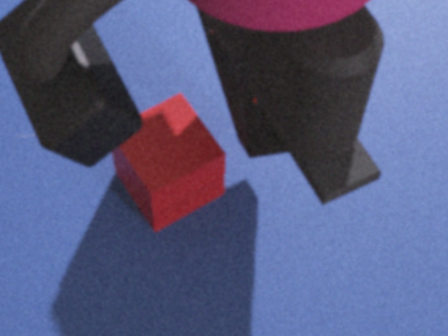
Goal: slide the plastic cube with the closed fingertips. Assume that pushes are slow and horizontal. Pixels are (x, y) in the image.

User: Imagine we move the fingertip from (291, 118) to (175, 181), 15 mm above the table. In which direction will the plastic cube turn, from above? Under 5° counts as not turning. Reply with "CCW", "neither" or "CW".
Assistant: CW
